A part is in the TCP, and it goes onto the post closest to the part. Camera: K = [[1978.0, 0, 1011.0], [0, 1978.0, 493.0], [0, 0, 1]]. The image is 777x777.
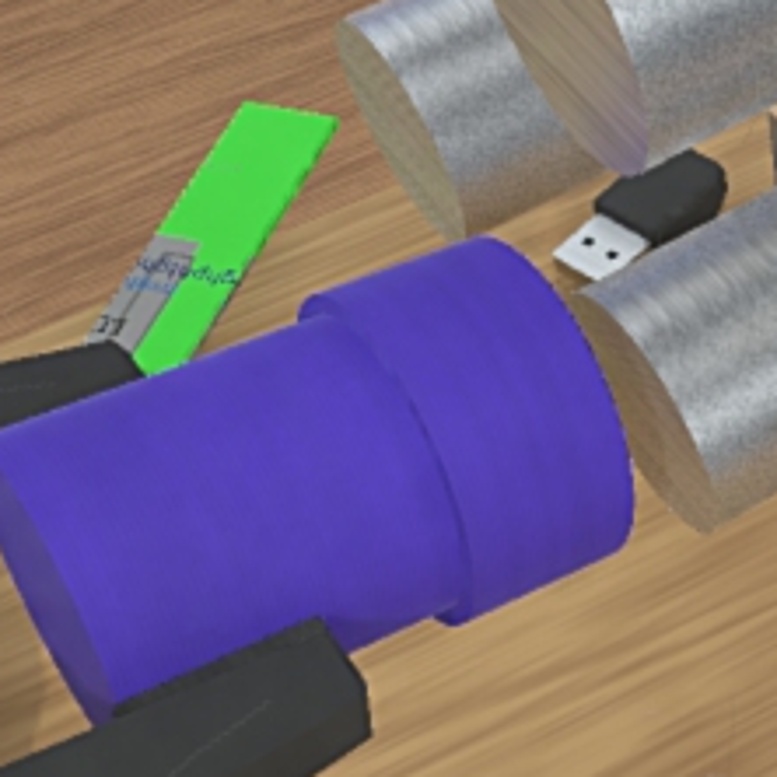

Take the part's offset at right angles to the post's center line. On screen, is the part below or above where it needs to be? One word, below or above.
above
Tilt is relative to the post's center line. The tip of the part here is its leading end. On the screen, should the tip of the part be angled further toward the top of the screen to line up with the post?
Yes
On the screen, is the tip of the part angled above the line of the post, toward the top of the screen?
No
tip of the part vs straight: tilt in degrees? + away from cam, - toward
+9°
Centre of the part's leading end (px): (543, 398)
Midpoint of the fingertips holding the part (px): (244, 524)
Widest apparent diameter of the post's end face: 276 px
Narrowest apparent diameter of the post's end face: 68 px
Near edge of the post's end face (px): (673, 399)
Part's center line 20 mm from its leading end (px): (330, 485)
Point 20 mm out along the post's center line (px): (443, 525)
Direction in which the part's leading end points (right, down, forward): [0.76, -0.39, 0.52]
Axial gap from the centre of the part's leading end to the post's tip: 7.1 mm
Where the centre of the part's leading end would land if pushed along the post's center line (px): (612, 361)
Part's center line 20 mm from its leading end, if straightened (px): (336, 510)
